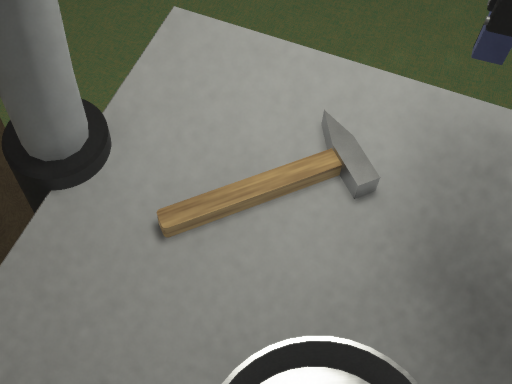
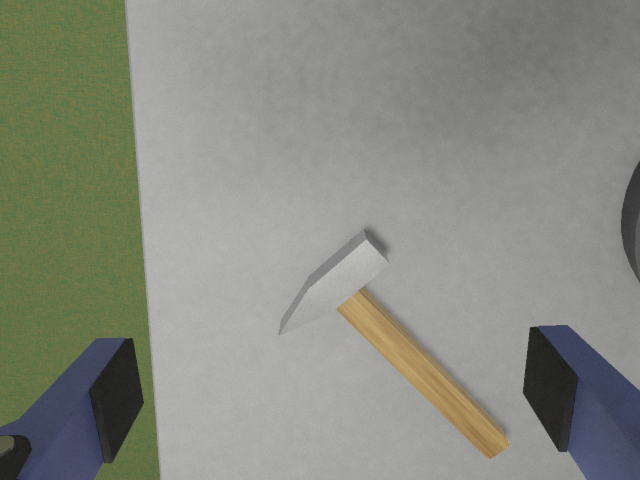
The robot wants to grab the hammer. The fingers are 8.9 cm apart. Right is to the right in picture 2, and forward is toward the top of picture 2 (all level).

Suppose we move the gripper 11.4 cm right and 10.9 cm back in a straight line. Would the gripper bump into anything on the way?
No.
